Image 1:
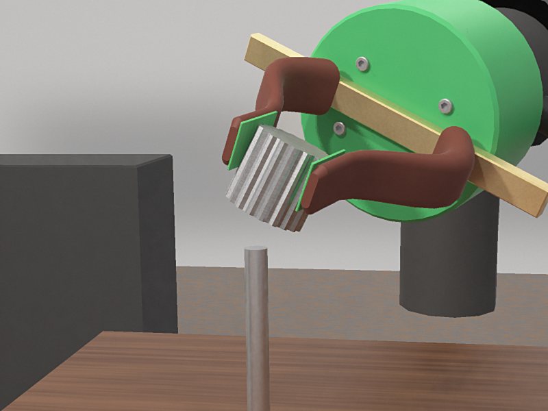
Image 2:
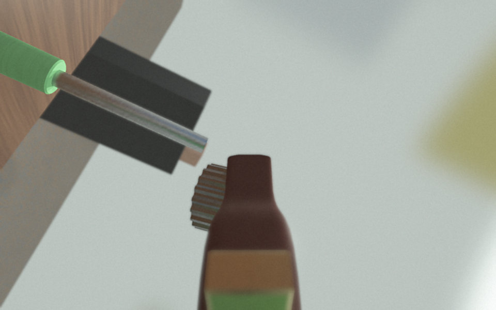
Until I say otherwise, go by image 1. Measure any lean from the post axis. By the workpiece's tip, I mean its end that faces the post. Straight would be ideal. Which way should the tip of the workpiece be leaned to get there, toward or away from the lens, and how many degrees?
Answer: Toward the lens, 5.2°

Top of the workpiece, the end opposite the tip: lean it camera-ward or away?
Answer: Away

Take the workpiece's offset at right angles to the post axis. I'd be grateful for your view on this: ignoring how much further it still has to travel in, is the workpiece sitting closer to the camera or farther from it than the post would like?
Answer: farther

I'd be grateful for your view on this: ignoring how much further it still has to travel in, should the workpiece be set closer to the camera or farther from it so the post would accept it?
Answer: closer

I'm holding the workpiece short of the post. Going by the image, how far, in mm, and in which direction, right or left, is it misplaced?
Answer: 2 mm, right

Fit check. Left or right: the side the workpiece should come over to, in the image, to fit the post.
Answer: Left

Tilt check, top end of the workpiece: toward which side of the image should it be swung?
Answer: Left

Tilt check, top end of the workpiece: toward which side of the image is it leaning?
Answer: Right
